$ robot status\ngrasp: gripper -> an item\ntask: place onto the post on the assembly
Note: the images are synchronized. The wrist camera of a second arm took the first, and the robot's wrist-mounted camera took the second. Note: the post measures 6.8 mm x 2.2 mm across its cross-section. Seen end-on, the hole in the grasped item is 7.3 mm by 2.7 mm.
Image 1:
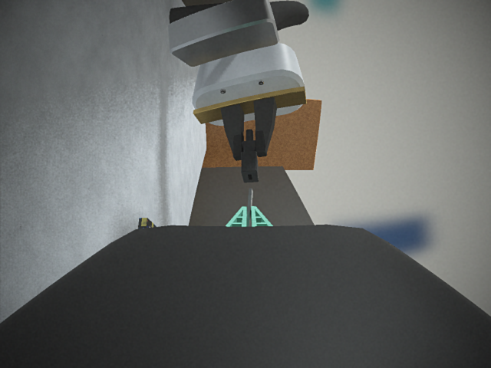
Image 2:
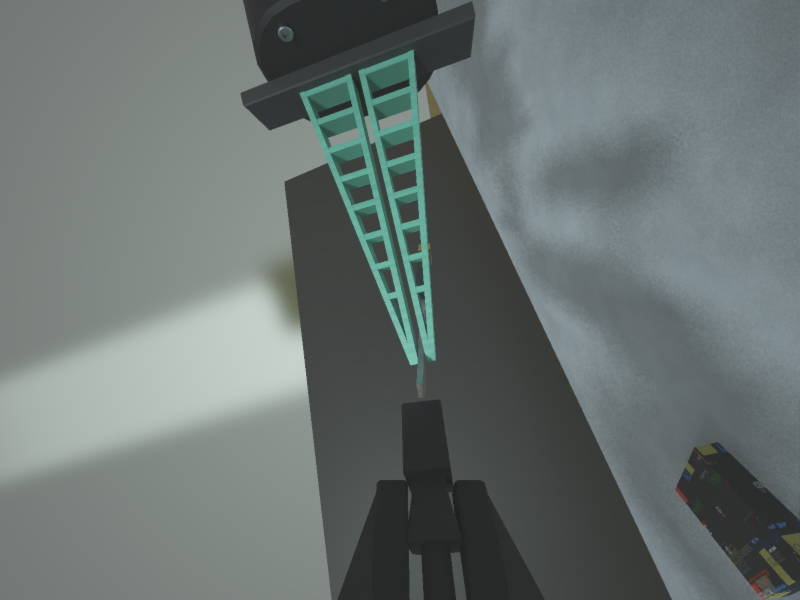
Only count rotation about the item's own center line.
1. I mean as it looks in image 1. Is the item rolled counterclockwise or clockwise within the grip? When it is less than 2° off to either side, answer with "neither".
clockwise
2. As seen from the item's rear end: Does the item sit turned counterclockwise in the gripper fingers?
yes
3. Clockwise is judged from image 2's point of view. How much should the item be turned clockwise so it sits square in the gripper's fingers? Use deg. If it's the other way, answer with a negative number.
9
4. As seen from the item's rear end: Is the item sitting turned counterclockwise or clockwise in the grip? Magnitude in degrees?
counterclockwise, 9°
